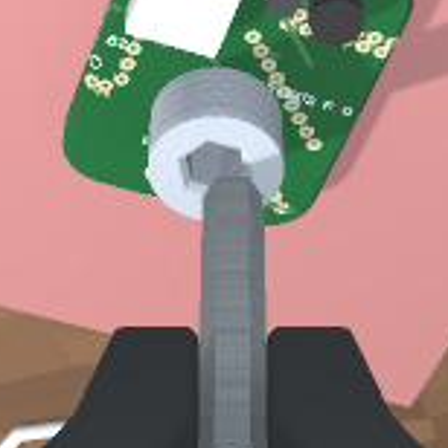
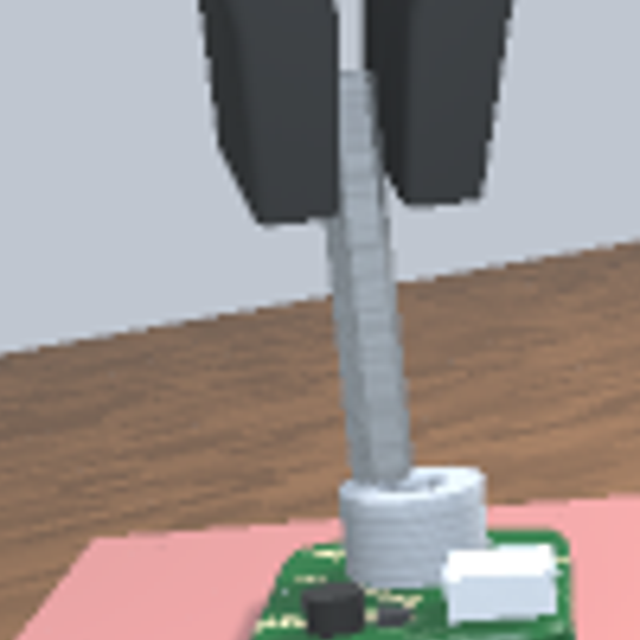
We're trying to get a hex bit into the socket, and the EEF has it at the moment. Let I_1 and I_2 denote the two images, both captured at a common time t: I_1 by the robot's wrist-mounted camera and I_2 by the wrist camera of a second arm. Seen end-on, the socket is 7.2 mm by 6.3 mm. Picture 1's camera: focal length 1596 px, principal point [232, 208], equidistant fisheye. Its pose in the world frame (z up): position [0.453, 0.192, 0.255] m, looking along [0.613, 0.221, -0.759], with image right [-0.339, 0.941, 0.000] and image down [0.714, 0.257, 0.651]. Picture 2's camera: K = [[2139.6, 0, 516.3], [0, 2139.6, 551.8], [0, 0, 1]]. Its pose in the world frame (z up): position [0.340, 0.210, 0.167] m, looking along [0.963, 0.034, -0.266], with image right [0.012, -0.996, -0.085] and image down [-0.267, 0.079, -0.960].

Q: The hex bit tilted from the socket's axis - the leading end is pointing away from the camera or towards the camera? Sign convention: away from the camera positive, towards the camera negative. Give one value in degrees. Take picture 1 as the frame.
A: 0
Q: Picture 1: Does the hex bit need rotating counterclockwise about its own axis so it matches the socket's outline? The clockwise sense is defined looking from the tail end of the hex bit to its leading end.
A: no
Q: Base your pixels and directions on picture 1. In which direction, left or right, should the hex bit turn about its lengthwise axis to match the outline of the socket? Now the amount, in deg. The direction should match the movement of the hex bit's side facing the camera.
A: right, 20 deg
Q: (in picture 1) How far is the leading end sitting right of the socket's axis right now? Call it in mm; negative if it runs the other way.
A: 2
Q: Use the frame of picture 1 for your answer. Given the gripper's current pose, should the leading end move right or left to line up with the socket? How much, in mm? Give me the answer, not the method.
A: left, 2 mm
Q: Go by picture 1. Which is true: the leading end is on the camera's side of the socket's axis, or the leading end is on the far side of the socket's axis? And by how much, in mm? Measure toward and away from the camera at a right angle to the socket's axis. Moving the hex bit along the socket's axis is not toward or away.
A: far side, 3 mm
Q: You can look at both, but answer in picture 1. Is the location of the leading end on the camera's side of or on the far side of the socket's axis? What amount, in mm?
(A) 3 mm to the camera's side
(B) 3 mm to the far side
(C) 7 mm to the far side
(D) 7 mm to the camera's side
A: B
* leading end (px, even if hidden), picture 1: [232, 194]
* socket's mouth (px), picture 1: [215, 170]
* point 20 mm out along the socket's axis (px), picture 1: [214, 291]
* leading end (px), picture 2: [383, 478]
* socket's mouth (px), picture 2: [409, 483]
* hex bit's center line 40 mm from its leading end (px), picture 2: [344, 100]
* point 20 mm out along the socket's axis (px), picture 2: [391, 296]
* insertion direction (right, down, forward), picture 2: [0.09, 0.96, 0.27]
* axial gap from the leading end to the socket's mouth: 0 mm
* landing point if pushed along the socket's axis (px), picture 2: [383, 479]
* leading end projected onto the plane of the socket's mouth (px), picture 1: [232, 193]
